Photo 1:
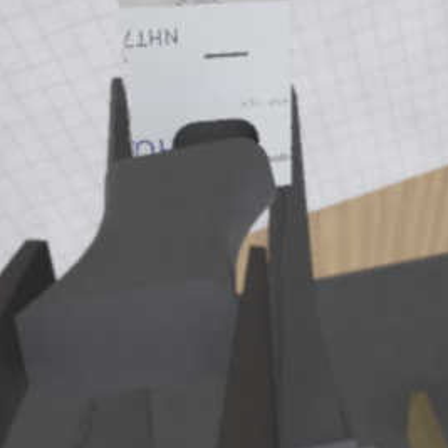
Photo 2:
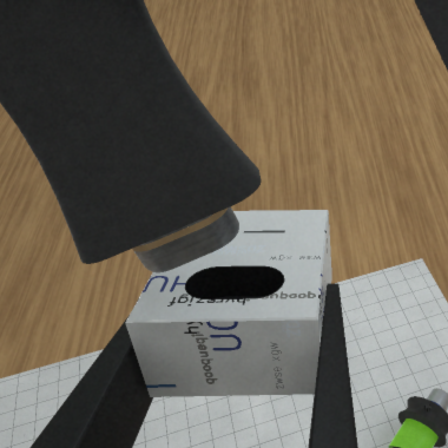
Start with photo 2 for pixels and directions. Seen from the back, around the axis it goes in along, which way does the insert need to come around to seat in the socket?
Clockwise

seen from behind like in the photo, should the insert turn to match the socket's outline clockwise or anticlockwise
clockwise

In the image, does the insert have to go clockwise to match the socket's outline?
Yes.

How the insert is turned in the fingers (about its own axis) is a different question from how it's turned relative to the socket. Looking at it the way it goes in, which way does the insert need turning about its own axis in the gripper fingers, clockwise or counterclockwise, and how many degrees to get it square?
13° clockwise

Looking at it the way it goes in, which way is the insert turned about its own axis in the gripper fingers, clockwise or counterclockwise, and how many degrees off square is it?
13° counterclockwise

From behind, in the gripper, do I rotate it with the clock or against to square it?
with

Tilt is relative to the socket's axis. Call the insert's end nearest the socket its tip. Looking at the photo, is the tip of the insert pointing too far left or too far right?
It's pointing too far right.

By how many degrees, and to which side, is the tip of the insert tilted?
18° to the right

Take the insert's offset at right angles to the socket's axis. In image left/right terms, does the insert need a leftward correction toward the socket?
No
